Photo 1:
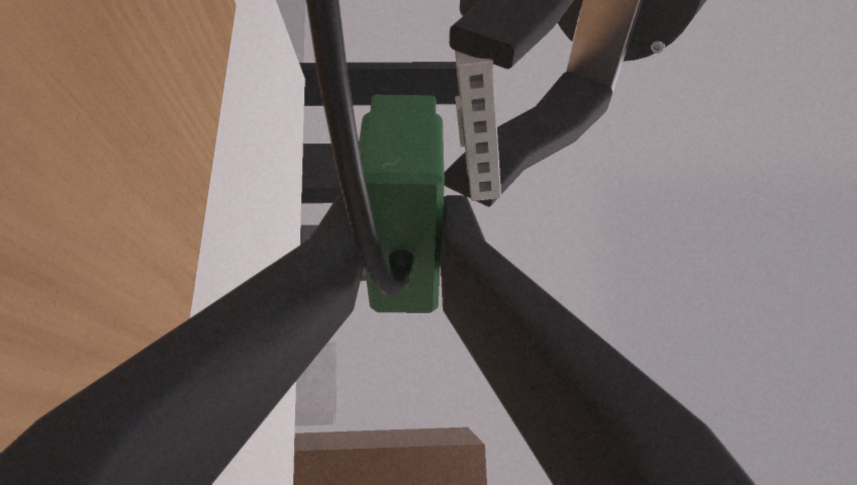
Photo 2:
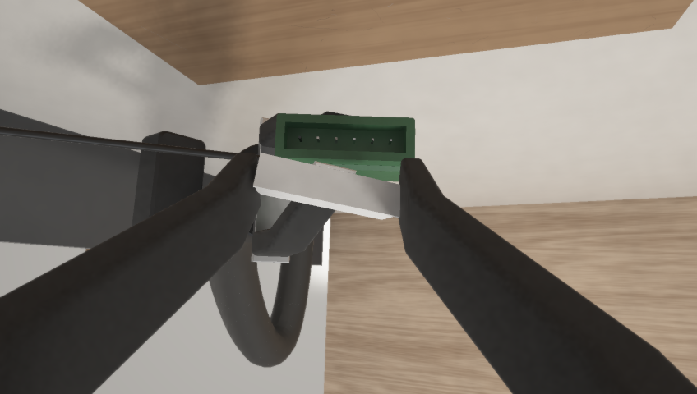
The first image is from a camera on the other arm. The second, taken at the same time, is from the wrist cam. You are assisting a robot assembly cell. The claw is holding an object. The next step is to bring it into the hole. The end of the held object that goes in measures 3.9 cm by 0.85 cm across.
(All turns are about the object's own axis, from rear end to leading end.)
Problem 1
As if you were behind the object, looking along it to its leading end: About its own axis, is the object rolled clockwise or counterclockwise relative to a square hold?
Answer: Clockwise

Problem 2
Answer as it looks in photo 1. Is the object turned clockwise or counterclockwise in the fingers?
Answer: Counterclockwise

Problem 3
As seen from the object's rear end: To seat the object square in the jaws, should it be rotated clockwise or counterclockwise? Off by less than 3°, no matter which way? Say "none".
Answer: Counterclockwise
